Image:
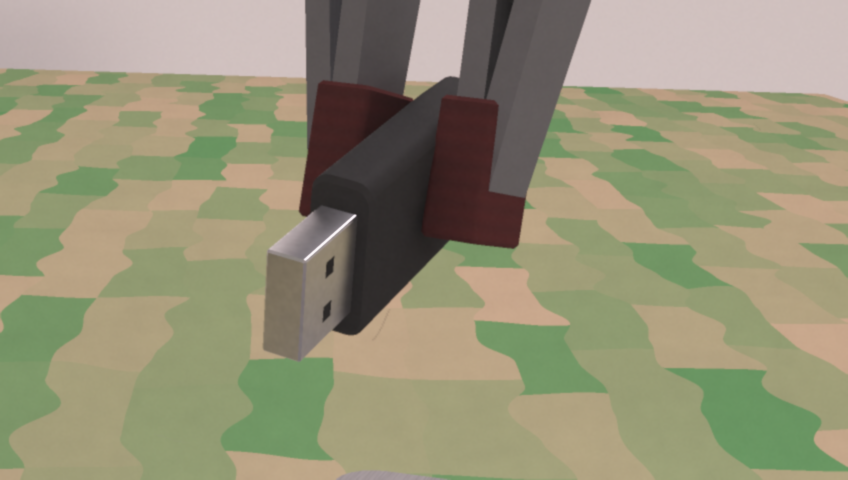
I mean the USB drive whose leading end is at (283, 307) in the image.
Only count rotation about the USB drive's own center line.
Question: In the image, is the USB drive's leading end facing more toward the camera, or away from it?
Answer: toward
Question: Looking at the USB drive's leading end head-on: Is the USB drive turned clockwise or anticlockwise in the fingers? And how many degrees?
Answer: clockwise, 9°
